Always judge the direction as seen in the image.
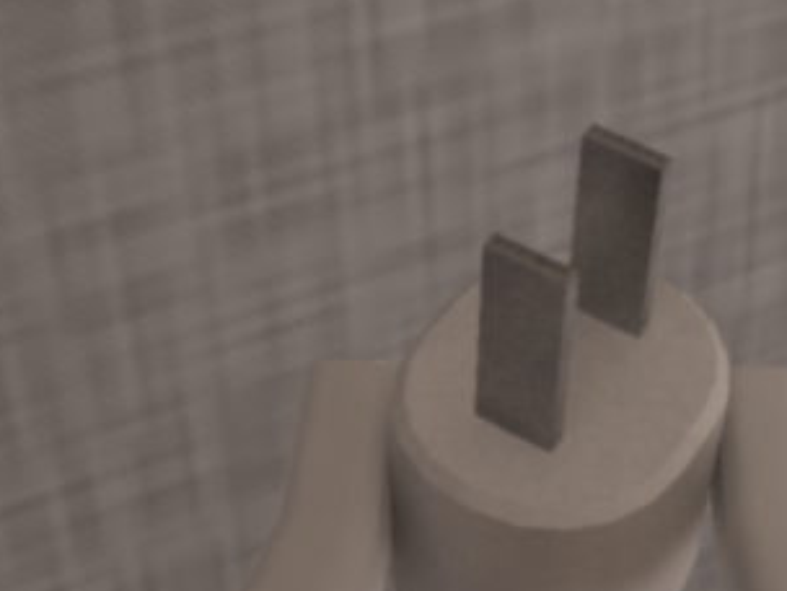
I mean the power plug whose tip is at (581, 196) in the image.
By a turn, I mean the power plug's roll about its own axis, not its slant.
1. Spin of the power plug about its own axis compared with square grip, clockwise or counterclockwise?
clockwise
